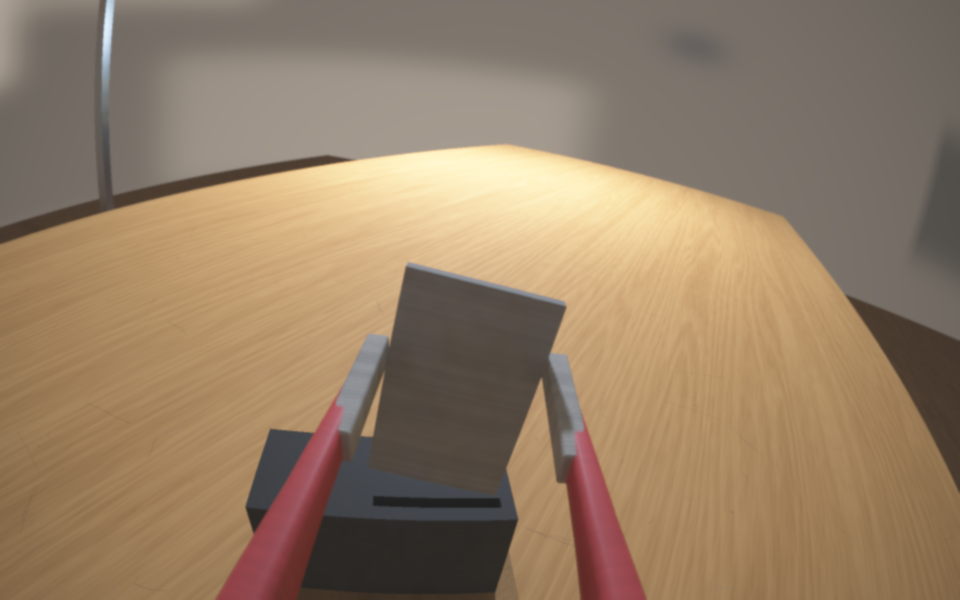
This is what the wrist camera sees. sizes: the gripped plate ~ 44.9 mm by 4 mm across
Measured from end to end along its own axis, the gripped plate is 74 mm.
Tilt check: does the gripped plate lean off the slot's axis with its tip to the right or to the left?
Left

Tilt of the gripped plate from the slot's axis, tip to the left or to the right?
Left

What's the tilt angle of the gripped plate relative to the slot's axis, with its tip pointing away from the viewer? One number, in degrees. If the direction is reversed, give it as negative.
-3

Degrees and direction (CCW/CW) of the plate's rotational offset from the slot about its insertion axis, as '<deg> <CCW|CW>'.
9 CW

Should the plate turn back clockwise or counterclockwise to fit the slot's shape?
counterclockwise

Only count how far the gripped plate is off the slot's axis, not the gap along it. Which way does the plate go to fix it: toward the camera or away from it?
Toward the camera, 3 mm.

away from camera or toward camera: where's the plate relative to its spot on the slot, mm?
away from camera, 3 mm
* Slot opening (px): [437, 502]
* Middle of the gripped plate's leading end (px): [432, 479]
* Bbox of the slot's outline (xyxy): [372, 495, 501, 507]
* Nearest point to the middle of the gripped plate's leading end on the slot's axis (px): [439, 485]
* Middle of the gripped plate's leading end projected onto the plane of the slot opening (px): [430, 496]
